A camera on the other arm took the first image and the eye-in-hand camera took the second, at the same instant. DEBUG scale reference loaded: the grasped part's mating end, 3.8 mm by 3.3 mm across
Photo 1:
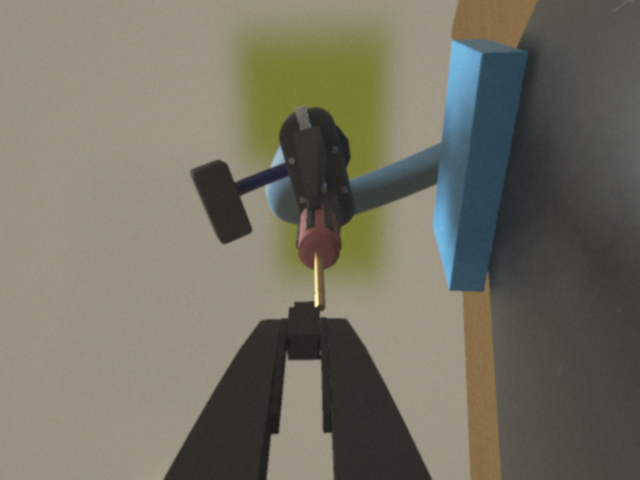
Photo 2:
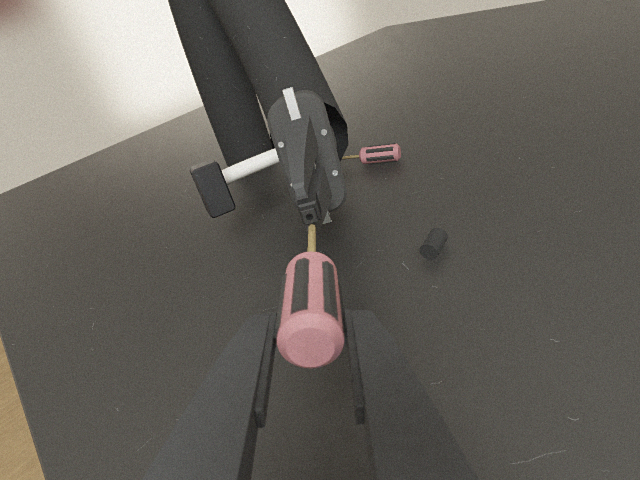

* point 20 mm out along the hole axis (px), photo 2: x=309, y=231
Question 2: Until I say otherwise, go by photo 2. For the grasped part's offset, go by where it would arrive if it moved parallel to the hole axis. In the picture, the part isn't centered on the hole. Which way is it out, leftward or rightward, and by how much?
Rightward, 1.5 mm
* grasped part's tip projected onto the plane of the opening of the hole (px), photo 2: x=312, y=227
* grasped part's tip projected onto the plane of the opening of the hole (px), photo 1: x=320, y=308
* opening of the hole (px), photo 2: x=309, y=216
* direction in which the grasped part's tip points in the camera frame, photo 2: [-0.01, -0.40, 0.92]
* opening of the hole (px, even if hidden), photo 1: x=305, y=309
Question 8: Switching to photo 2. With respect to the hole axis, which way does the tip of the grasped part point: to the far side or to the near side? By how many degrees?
0°
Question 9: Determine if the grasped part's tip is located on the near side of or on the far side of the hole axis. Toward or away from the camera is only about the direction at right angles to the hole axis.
far side
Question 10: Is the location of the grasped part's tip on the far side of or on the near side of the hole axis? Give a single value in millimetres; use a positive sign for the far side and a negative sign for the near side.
5.6
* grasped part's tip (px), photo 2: x=312, y=227
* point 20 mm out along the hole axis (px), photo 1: x=305, y=283
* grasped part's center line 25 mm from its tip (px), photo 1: x=319, y=276
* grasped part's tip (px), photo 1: x=320, y=308
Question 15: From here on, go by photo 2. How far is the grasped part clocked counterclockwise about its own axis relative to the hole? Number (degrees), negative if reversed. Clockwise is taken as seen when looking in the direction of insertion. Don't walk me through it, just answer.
-3
